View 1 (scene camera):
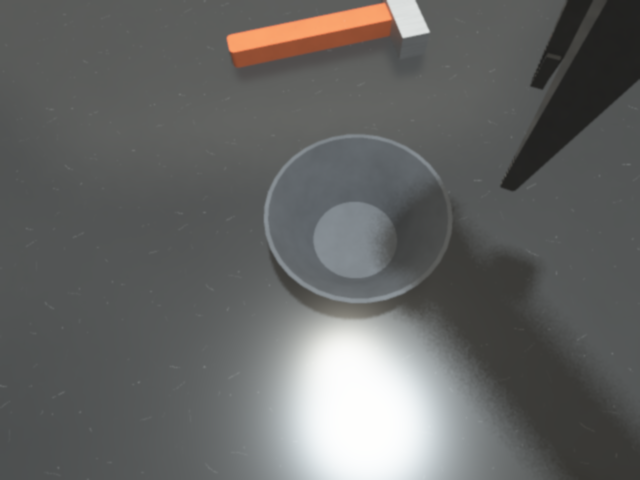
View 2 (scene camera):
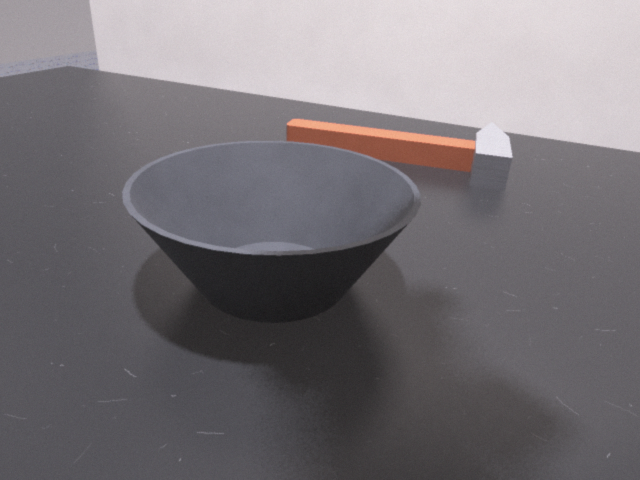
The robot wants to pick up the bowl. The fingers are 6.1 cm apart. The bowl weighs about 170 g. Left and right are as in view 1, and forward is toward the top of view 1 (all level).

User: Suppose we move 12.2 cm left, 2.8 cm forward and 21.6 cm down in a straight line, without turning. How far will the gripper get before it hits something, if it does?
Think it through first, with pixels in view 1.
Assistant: Path of the gripper's tip: (523, 133) to (309, 246)
Height above the table: 20.8 cm to -0.8 cm
After 20.8 cm, a finger hits the bowl at (311, 268).
Answer: About 20.8 cm
